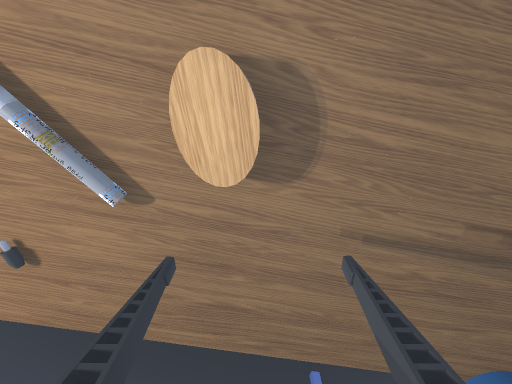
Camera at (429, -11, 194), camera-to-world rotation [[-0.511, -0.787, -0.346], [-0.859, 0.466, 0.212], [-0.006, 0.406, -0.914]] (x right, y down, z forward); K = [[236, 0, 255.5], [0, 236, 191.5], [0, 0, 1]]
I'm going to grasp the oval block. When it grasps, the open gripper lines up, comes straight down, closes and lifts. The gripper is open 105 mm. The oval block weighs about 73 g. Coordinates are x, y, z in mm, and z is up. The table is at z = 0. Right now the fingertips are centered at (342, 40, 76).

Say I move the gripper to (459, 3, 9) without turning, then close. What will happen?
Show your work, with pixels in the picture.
Open fingertips: (142, 58) and (295, 56)
Their height above the table: 9 mm
Way in: clear.
The fingers overlap it by 19 mm from their tips.
They meet a corner or a slope.
That's too steep for friction to hold.
Answer: It slips out as the fingers close.

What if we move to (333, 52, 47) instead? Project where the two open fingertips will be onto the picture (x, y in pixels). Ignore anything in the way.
(182, 250) and (319, 250)

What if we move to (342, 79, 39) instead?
(152, 250) and (282, 249)

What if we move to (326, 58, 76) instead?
(169, 289) and (326, 289)

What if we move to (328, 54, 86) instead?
(167, 298) and (335, 298)
